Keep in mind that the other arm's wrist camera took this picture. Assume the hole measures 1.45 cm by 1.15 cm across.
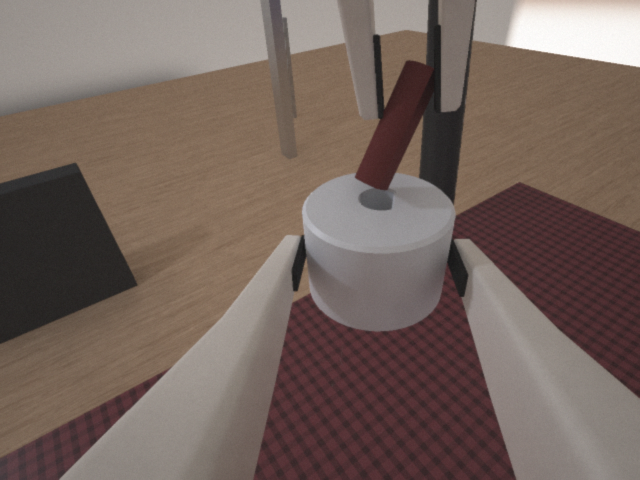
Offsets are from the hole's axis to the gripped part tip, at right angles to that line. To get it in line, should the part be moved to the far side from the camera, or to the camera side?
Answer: To the camera side, 1.6 mm.
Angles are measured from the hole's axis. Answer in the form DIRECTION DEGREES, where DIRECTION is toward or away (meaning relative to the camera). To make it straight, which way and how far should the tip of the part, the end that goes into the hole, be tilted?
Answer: away 23
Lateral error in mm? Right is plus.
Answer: -2.9 mm
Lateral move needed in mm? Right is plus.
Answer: 2.9 mm
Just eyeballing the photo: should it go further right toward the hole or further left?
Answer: It should go further right.
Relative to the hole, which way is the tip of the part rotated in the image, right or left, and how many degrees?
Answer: Left, 23 degrees
